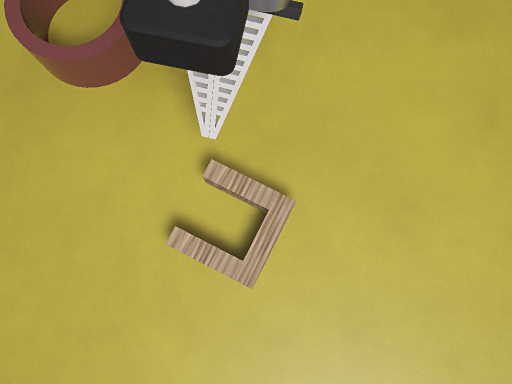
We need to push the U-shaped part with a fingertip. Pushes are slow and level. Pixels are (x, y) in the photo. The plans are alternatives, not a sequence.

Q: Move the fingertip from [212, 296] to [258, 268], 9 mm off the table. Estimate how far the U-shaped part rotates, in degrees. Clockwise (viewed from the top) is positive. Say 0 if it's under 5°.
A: -26

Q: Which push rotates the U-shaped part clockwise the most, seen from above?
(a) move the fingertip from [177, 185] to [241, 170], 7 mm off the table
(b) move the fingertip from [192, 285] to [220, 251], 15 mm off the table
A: (a)

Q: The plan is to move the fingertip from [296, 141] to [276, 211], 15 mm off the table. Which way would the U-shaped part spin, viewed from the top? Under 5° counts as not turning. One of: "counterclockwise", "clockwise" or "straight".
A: clockwise

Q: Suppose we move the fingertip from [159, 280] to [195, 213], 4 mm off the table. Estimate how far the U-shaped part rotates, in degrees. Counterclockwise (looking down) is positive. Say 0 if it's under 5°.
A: -40

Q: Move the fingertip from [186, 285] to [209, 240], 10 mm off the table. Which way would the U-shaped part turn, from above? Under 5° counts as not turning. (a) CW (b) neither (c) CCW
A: a

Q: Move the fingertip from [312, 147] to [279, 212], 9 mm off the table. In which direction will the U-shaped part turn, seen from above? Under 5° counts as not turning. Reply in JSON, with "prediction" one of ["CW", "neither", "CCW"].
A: {"prediction": "CW"}

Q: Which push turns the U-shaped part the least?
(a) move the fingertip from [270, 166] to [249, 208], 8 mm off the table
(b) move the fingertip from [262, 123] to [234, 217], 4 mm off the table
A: (a)
